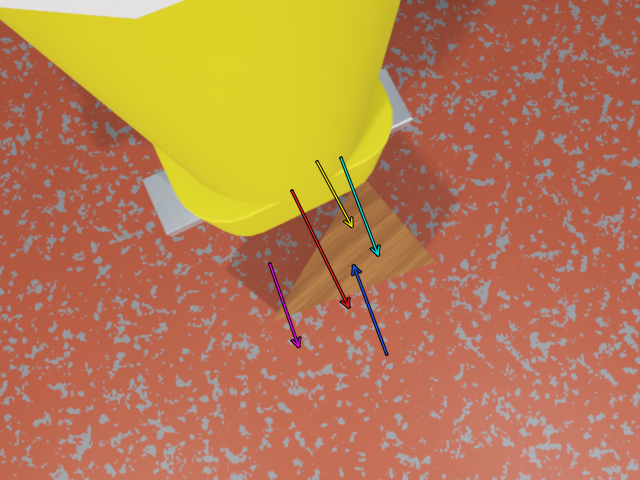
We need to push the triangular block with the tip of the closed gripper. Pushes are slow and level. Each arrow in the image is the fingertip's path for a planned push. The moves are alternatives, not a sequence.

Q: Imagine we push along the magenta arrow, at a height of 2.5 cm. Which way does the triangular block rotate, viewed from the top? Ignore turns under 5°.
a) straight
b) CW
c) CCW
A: c

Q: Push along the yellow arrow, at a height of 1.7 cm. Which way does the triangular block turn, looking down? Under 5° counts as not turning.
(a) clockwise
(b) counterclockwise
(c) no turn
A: a

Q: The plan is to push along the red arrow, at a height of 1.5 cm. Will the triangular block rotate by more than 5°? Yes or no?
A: Yes
